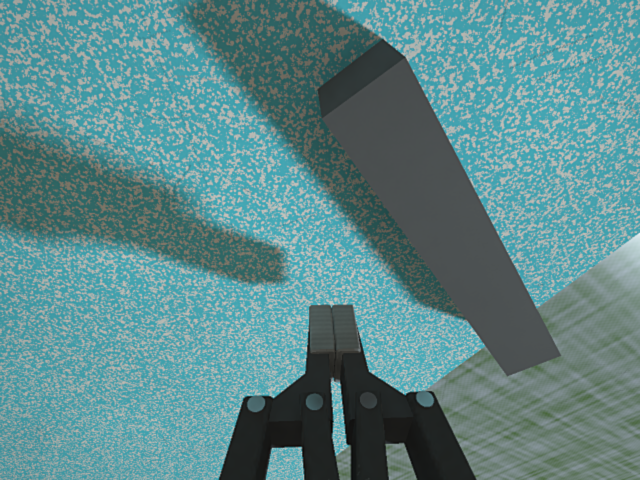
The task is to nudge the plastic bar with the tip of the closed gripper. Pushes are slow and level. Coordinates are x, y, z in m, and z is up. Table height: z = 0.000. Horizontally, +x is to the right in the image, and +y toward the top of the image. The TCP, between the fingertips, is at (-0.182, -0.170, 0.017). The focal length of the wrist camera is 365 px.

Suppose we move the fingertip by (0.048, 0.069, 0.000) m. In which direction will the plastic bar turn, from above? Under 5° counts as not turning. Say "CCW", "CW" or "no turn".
CW

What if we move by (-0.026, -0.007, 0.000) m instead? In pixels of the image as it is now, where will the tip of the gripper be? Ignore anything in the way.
(258, 336)

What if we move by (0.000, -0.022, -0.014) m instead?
(327, 330)
